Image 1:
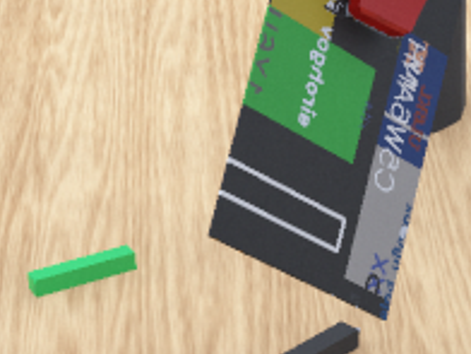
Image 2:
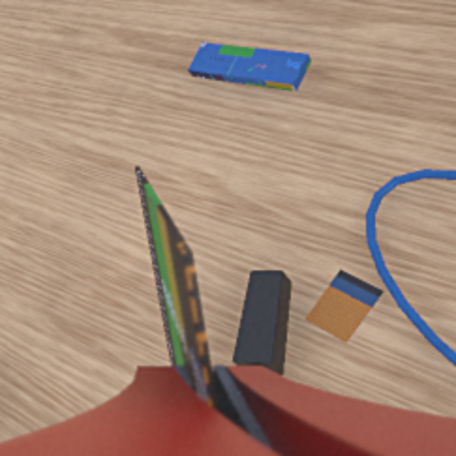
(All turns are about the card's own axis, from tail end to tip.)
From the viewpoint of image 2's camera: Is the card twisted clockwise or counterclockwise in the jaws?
counterclockwise
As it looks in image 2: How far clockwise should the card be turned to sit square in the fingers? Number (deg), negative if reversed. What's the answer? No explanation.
12
